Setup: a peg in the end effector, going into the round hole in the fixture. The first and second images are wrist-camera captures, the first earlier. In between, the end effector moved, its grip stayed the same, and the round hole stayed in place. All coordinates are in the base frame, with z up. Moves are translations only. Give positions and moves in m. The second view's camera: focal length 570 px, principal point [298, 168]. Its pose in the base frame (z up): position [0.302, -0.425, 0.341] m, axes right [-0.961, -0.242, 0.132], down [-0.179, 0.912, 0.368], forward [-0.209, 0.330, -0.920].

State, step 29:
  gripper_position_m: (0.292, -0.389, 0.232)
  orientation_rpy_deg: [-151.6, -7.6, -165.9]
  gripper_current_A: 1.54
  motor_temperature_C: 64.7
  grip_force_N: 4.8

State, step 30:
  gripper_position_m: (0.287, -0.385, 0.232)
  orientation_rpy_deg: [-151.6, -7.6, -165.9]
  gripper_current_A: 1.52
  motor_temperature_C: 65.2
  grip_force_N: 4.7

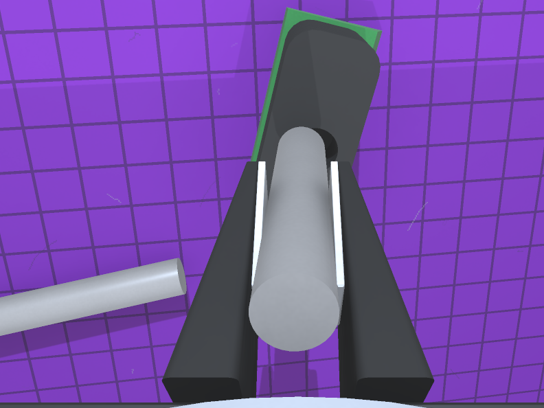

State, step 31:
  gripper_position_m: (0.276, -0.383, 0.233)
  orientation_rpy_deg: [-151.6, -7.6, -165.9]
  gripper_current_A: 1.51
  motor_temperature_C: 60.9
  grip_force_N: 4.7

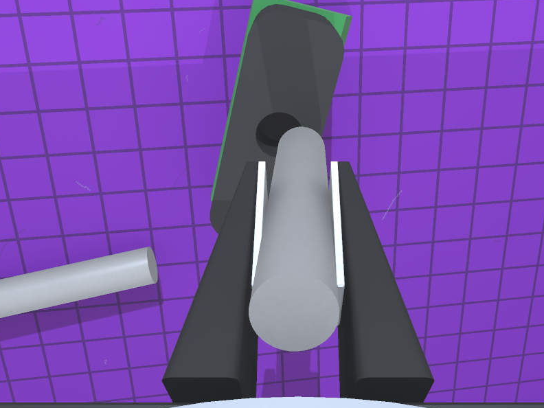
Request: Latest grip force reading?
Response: 4.7 N

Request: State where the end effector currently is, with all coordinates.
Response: (0.276, -0.383, 0.233)
